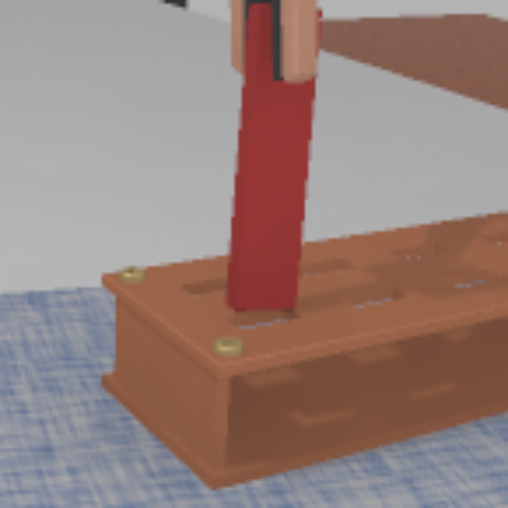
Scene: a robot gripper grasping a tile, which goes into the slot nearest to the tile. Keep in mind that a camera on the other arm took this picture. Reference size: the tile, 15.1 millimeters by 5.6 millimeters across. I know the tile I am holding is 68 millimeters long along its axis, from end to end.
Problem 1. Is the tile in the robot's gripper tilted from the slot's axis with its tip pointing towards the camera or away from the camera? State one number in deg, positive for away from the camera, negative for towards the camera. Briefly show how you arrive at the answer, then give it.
If it were straight, the tile would be seen about 68° from end-on
It's seen about 77° from end-on
Its rear end leans 77 - 68 = 9° away from the camera, so its tip points towards the camera
Answer: -9
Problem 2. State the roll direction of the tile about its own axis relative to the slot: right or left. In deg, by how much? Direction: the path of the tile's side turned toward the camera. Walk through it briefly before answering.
Across its tip, its midline runs from [230, 308] to [290, 306]
Matched to the slot, that would run from [232, 309] to [288, 305]
So it's rolled about 6° left
Answer: left, 6 degrees
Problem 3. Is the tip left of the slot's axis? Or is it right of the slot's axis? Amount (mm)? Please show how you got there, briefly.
Tip at [260, 307], slot at [263, 317]
Gap along the axis ≈ 1.7 mm
Pushed straight in, it lands at [260, 314]
Its miss has a component of 3.5 px left
Scale that way ≈ 4.43 px/mm
Offset = 3.5 / 4.43 = 0.8 mm
Answer: left, 0.8 mm
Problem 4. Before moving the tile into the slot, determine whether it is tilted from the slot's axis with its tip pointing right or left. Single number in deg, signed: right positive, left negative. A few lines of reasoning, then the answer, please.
Tip at [260, 307]
50 mm back along its center line: [279, 86]
If it were straight, that would be at [273, 90]
The difference has a component of 5.1 px right
At about 4.62 px/mm, that's 5.1 / 4.62 = 1.1 mm
Its rear end leans asin(1.1 / 50) = 1° that way, so its tip points left
Answer: -1
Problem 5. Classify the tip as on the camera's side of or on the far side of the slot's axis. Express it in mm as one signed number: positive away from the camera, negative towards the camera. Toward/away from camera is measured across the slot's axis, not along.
1.9
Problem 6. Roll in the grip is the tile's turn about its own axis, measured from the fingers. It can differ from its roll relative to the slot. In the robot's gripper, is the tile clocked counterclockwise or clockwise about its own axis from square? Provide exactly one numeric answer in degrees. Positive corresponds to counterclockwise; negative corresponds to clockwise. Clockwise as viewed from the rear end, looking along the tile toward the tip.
-14
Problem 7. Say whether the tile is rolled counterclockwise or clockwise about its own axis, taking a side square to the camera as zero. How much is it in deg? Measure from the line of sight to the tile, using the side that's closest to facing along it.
counterclockwise, 27 degrees
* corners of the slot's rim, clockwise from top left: [224, 318], [285, 306], [302, 317], [239, 329]
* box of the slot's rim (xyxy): [224, 306, 302, 329]
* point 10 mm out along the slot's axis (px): [266, 276]
